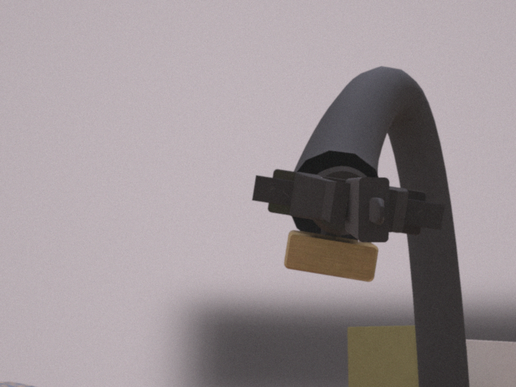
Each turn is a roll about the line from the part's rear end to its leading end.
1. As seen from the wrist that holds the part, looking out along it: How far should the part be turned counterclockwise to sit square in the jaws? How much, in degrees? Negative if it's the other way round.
8
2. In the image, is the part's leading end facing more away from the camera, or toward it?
toward
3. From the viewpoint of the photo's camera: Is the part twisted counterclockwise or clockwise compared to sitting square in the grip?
counterclockwise
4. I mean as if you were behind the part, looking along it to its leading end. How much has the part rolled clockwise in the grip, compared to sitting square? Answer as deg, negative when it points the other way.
8
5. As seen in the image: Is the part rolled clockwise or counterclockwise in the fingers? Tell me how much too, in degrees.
counterclockwise, 8°
